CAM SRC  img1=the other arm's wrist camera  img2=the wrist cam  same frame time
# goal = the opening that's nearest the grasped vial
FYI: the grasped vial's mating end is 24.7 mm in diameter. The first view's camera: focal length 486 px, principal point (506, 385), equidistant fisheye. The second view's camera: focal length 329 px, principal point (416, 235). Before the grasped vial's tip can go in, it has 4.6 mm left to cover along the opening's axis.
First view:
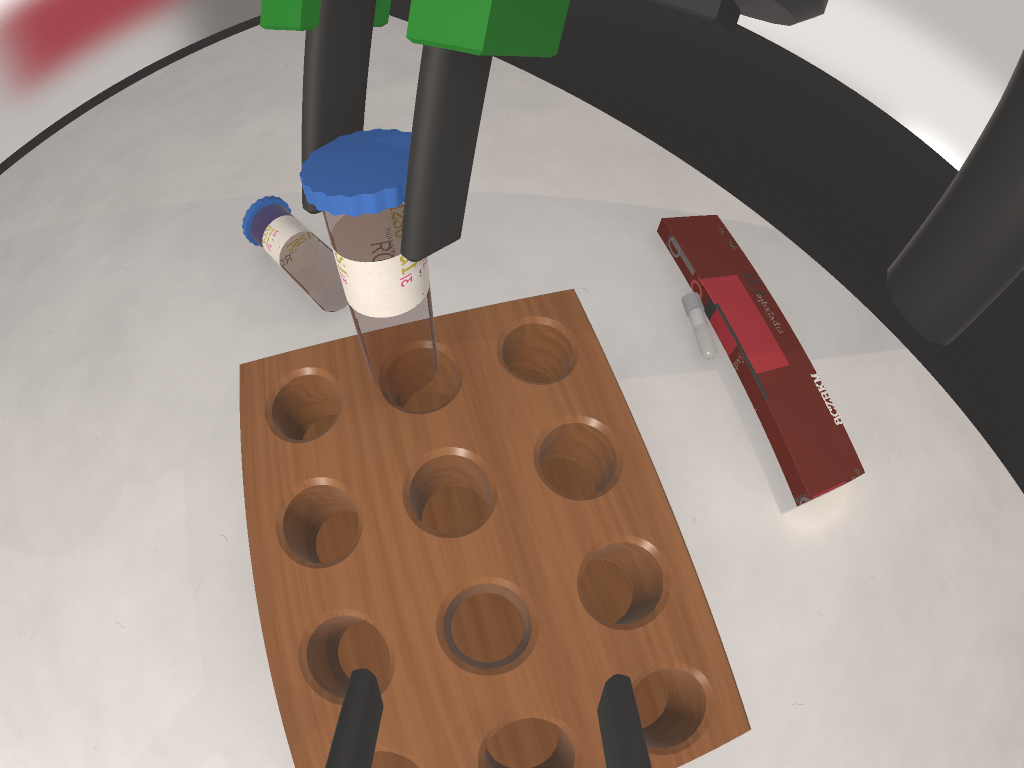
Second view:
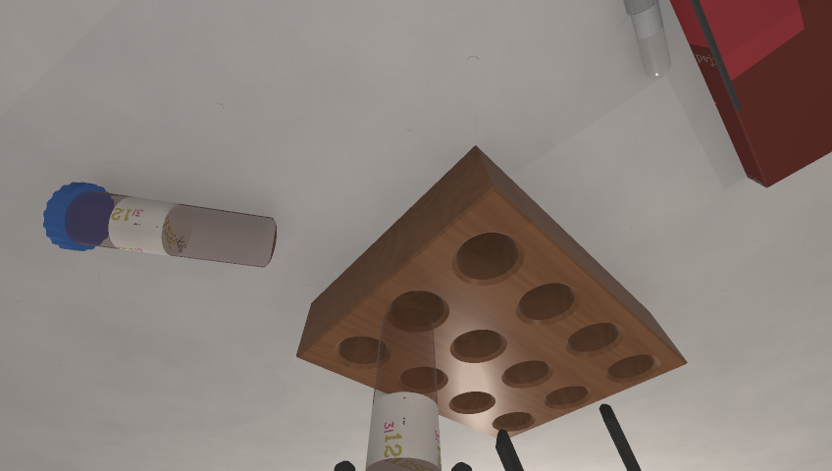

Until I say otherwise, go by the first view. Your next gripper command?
Swing the grasped vial's tail end 3 deg nearer to the camera, pivoting on its tip. Move the grasped vial 5.1 mm to the right and 2.3 mm nearer to the camera. Then guide it straight in.
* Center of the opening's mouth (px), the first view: (420, 375)
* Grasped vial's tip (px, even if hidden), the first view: (404, 367)
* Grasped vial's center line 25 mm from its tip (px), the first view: (394, 321)
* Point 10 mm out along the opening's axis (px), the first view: (417, 360)
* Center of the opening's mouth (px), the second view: (417, 312)
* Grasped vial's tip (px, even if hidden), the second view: (407, 323)
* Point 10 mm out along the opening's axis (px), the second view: (418, 329)
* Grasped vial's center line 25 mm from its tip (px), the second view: (406, 371)
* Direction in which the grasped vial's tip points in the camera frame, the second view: [0.00, -0.56, 0.83]
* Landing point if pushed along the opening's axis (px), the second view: (407, 316)
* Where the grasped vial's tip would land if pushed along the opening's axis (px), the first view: (405, 373)
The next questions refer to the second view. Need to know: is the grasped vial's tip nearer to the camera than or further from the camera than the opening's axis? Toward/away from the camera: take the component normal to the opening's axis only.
Further
